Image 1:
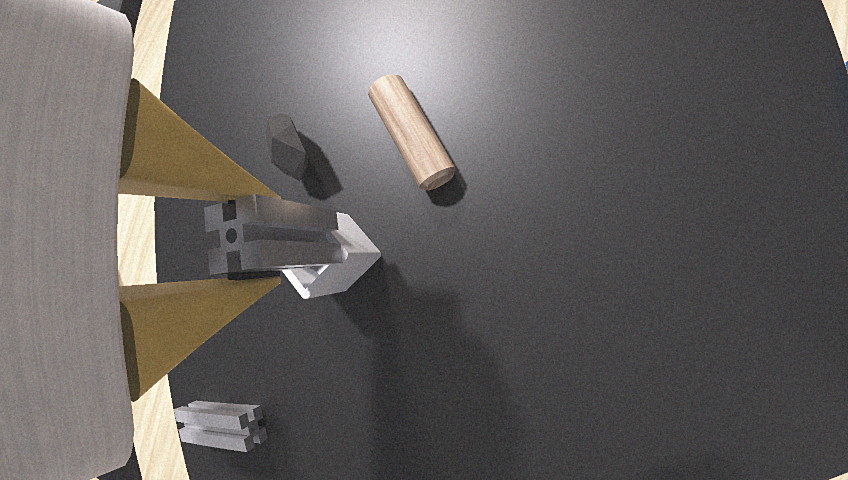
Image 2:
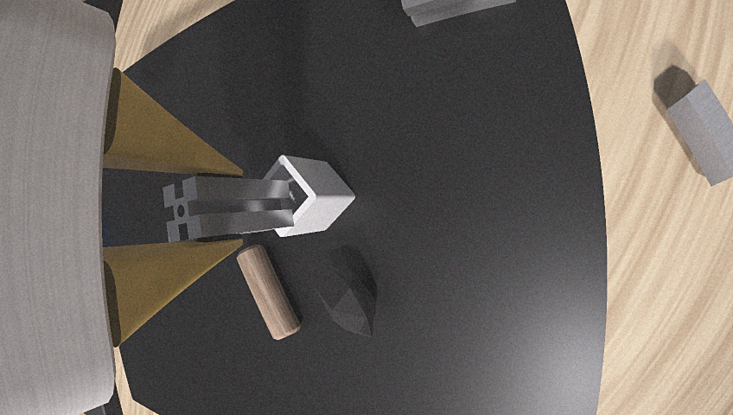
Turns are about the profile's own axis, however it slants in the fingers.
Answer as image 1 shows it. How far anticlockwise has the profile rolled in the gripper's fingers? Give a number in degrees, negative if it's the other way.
9
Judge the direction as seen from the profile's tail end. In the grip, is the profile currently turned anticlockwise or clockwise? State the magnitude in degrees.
Anticlockwise, 9°
